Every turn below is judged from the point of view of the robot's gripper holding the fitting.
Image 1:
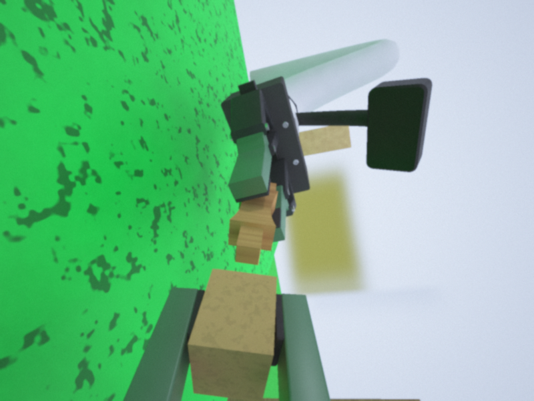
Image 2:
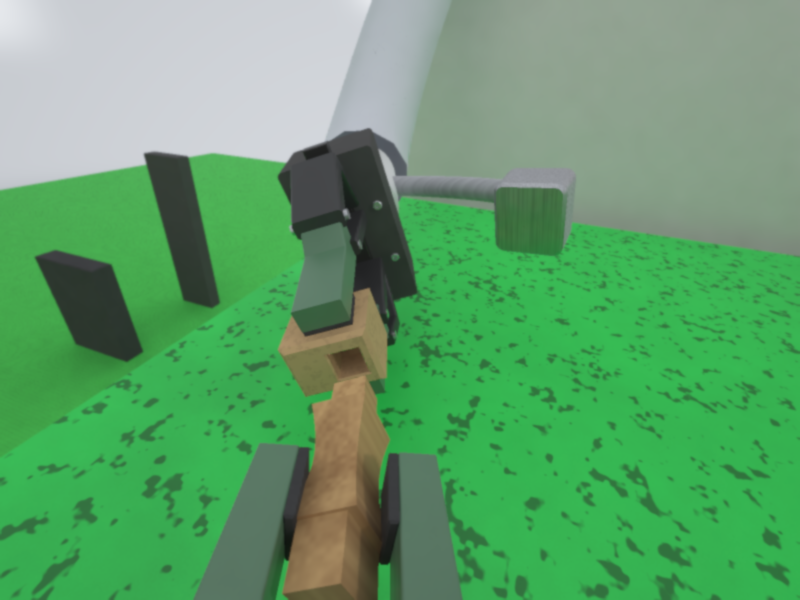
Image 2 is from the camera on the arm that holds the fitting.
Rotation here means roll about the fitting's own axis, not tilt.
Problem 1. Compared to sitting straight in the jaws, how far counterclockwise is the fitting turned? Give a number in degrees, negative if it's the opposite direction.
25.4
